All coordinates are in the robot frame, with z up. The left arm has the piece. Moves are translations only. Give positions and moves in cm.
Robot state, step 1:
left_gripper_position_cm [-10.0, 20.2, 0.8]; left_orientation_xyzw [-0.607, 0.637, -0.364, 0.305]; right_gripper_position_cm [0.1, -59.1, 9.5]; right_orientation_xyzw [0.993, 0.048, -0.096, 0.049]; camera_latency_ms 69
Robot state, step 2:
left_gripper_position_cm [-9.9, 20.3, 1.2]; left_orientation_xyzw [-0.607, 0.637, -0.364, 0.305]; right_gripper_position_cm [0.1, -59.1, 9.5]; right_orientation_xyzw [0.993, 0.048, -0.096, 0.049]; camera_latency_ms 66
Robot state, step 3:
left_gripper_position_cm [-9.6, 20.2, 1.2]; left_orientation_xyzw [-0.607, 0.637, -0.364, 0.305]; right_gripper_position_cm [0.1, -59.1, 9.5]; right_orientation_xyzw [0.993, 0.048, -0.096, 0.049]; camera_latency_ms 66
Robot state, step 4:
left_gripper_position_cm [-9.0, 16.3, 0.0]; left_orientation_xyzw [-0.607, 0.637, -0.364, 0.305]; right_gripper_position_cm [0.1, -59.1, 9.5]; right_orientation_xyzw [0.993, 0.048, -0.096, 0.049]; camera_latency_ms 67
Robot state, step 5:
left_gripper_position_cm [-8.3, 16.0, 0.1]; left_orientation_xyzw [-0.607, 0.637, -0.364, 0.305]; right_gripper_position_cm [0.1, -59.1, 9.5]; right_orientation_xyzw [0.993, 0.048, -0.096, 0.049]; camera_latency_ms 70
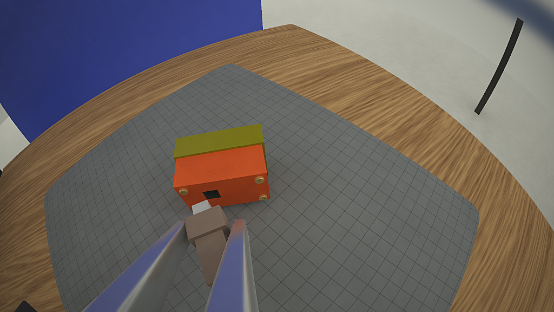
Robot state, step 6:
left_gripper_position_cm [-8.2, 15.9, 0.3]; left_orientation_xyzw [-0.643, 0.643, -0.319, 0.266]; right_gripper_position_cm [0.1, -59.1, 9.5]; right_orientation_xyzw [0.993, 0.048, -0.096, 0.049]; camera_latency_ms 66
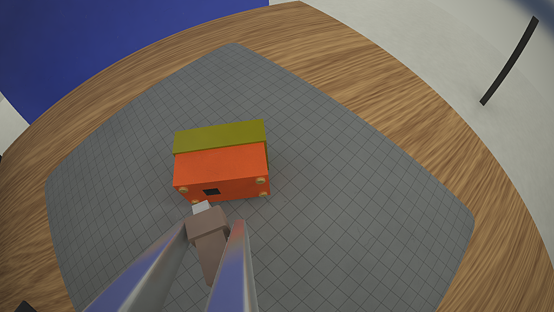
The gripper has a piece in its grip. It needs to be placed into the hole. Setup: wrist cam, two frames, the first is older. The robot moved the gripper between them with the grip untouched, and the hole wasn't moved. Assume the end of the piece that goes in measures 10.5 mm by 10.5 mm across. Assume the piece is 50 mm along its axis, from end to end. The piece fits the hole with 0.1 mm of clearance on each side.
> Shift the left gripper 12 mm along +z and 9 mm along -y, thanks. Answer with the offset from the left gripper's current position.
[0.0, -0.9, 1.2]
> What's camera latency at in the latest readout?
66 ms
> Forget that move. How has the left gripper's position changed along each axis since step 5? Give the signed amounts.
[0.1, -0.1, 0.2]
